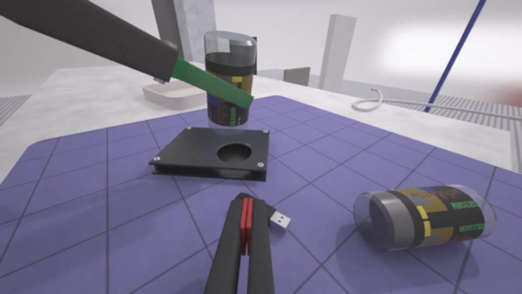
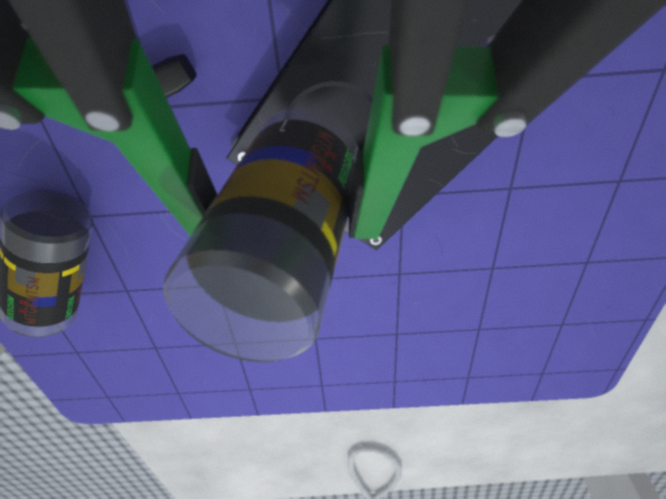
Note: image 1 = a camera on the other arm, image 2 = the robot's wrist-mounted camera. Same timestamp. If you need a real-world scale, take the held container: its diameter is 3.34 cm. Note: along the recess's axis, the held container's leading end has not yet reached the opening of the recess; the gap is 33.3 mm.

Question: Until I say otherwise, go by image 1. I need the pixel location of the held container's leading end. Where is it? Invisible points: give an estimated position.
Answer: (228, 125)
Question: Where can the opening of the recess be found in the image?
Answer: (234, 151)
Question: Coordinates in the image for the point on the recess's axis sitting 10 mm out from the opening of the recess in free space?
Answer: (233, 142)
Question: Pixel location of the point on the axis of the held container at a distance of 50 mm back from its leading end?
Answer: (230, 65)
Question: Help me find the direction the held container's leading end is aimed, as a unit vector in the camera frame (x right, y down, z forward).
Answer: [-0.14, 0.76, 0.63]
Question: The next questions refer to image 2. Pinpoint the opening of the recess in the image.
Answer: (333, 133)
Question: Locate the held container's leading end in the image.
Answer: (308, 156)
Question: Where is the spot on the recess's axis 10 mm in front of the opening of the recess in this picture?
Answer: (334, 145)
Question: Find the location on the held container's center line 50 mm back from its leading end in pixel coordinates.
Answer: (263, 260)
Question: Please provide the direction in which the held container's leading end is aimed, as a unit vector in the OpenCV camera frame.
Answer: [0.18, -0.65, 0.74]
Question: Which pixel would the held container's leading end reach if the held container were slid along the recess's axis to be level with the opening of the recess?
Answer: (310, 114)
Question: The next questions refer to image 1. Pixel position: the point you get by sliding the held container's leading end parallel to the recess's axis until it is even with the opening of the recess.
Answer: (231, 157)
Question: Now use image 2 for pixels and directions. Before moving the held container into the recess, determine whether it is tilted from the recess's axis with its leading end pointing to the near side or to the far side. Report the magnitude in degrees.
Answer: near side, 1.8°
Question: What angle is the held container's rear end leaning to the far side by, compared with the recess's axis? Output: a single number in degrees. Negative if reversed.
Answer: 1.8
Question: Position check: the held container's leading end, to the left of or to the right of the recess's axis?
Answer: left
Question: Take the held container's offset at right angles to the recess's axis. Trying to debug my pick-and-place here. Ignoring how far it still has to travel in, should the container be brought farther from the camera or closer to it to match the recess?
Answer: Farther
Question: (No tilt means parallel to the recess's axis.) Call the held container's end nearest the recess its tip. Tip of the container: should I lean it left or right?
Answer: Left.
